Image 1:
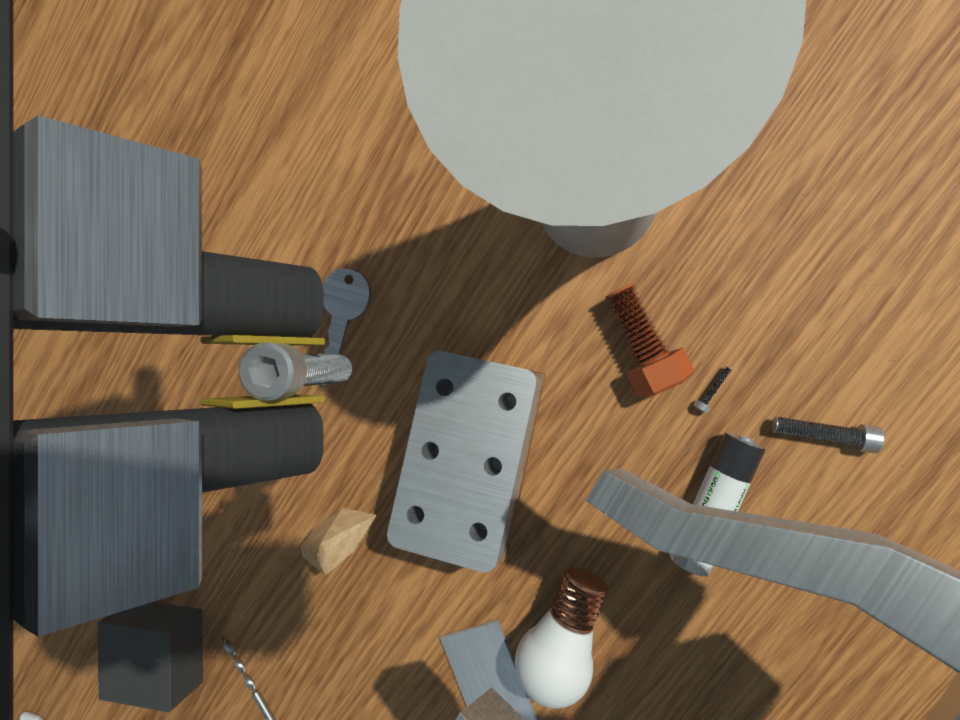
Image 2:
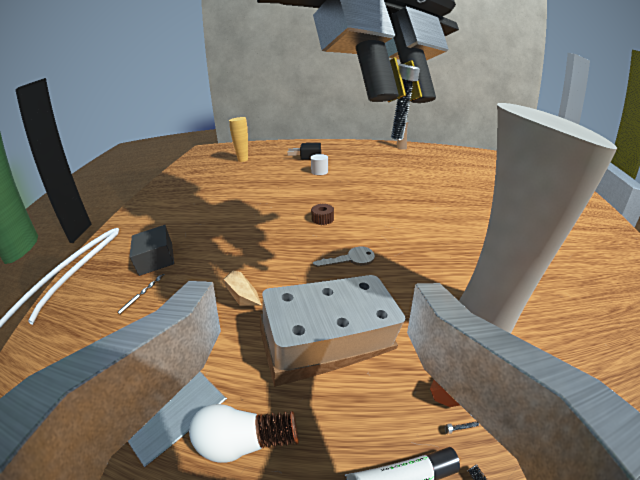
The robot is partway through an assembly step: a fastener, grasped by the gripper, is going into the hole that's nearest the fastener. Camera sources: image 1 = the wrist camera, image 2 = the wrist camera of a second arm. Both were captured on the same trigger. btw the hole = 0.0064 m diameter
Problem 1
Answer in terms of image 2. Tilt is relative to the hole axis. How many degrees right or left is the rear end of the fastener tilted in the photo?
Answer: 1.5° left.
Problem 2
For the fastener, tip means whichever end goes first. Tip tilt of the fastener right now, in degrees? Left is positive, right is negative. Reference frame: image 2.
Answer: -1.5°
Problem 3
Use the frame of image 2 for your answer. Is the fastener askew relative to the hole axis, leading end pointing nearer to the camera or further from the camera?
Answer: further
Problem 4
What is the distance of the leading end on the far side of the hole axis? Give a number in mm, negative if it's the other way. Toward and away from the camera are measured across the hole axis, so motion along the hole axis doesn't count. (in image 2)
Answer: 2
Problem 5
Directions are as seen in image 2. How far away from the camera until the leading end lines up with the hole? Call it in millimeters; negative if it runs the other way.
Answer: -2
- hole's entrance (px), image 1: (444, 387)
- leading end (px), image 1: (339, 368)
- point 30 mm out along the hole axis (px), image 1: (422, 382)
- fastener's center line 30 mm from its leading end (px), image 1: (274, 371)
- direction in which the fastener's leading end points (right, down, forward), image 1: [0.12, 0.00, 0.99]
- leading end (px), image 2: (396, 138)
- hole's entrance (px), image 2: (364, 286)
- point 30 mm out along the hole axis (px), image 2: (376, 243)
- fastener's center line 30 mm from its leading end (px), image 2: (407, 73)
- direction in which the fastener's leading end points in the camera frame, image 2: [-0.07, 0.78, 0.62]
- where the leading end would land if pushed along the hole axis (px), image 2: (361, 282)
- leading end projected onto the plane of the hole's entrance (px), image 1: (435, 386)
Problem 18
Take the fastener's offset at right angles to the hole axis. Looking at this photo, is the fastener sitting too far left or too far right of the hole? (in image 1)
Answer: It's sitting too far left.
